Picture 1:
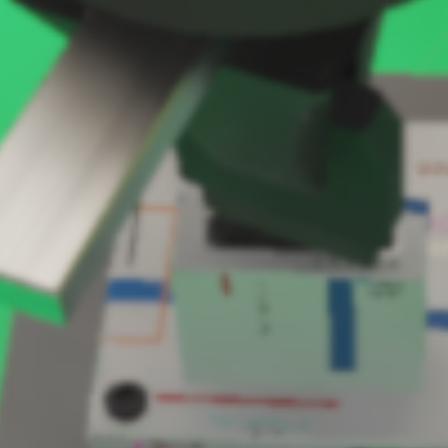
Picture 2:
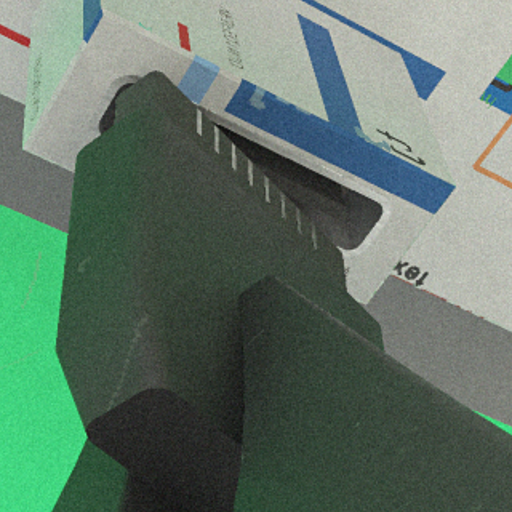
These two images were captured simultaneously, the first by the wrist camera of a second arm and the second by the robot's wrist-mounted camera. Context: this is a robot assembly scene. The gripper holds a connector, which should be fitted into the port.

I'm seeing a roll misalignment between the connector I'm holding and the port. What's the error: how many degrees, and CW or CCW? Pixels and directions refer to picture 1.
20° CW
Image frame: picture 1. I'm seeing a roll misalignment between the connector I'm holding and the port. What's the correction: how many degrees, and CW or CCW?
20° CCW
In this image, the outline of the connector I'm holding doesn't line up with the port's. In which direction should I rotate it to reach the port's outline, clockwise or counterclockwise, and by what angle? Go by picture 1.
Counterclockwise, 20°.
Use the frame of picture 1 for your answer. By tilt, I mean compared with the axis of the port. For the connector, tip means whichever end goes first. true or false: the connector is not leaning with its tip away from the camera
false
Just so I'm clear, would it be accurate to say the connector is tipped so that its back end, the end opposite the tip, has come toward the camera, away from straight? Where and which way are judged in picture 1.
Yes
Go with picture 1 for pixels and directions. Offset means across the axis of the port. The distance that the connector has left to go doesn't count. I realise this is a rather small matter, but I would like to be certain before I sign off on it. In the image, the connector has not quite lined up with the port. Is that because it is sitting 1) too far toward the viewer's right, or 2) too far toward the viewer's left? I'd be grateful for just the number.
2
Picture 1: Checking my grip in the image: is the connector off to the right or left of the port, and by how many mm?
Left, 1 mm
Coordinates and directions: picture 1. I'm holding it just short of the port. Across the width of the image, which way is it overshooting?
To the left.
